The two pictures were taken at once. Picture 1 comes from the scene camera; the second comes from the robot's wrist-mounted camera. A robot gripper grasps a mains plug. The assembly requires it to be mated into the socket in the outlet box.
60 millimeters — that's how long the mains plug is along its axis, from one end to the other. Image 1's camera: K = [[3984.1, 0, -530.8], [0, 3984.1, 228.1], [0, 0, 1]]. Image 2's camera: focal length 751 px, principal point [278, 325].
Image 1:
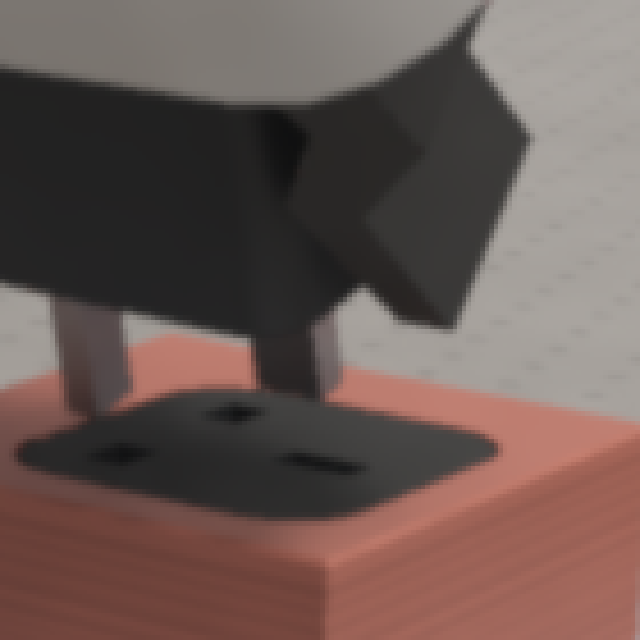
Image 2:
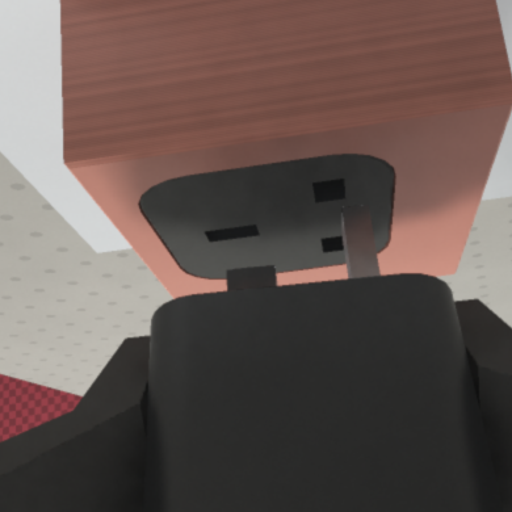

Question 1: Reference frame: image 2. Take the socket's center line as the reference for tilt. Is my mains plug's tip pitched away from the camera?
Yes.
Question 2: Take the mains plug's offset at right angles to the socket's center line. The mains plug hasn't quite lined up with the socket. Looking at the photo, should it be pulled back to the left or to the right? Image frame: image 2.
It should be pulled back to the left.
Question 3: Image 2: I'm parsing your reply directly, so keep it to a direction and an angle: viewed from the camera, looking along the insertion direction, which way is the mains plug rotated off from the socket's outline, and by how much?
clockwise 3°
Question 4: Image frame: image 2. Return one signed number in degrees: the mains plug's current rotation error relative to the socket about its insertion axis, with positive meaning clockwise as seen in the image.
3
